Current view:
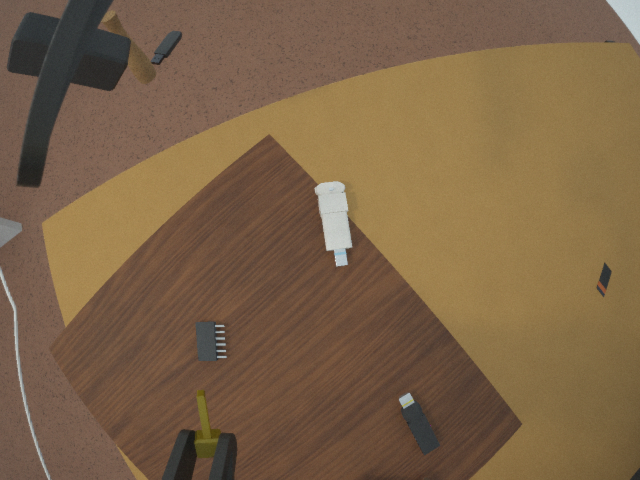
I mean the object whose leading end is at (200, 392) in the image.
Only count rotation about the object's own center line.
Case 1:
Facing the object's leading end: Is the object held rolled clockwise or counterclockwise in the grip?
Counterclockwise

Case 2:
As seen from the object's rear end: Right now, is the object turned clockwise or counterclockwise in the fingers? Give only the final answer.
Clockwise

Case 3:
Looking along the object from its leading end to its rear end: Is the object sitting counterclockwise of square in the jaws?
Yes

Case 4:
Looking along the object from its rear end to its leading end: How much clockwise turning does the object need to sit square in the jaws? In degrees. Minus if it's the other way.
-18
